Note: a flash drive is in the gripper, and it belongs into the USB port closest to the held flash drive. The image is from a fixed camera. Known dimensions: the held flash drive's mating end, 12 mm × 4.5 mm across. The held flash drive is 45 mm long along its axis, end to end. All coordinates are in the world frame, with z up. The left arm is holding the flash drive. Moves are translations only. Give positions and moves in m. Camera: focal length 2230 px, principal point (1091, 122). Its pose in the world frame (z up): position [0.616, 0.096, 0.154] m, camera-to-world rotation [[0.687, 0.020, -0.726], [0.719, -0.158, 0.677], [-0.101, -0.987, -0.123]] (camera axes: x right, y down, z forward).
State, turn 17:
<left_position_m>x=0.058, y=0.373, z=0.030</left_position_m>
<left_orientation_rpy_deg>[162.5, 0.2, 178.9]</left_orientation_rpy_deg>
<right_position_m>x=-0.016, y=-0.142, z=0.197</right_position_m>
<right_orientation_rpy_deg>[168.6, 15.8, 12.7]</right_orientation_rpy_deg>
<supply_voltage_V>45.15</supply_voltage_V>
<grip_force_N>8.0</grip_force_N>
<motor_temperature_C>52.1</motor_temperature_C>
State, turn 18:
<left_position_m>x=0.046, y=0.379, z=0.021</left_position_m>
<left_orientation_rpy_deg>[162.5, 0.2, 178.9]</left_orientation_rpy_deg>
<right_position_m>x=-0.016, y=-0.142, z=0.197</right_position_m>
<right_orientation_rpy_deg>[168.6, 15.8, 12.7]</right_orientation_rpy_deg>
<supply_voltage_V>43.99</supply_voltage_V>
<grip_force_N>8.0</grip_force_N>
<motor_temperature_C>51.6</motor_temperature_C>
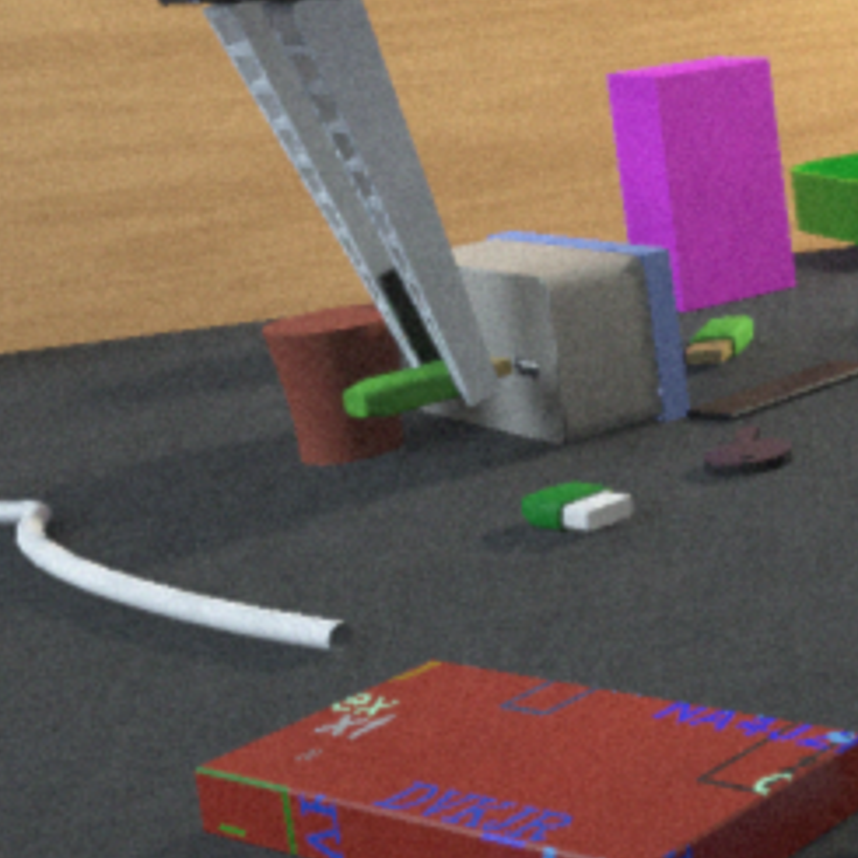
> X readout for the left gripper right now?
0.046 m
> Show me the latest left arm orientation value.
[162.5, 0.2, 178.9]
